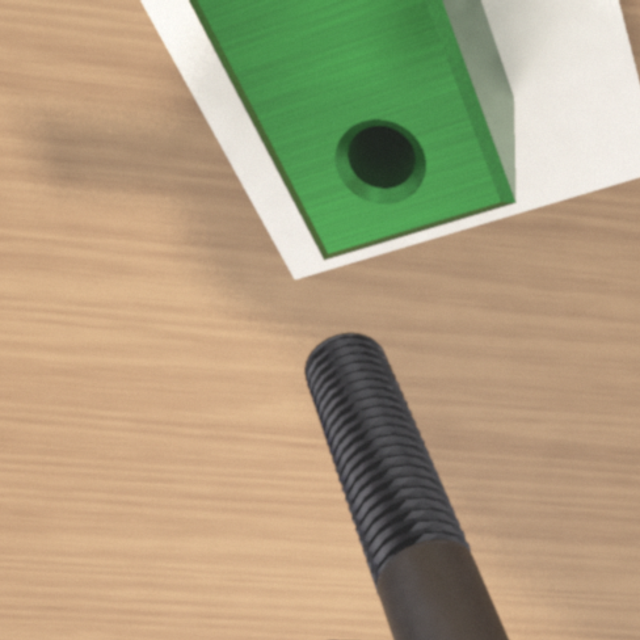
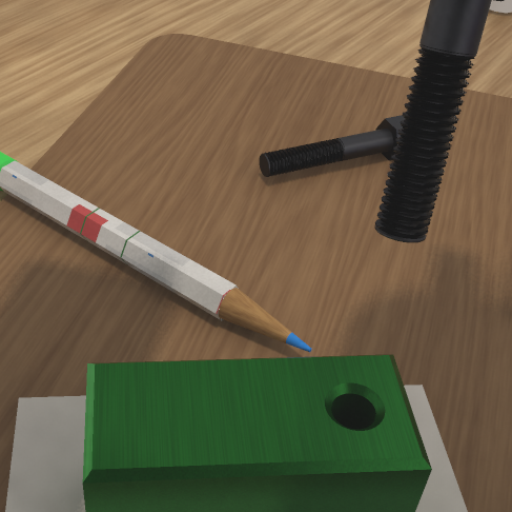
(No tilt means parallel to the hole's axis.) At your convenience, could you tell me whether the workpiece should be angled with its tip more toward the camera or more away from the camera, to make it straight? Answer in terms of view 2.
Away
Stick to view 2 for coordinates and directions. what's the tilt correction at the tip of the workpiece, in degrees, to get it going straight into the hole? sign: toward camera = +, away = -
-19°
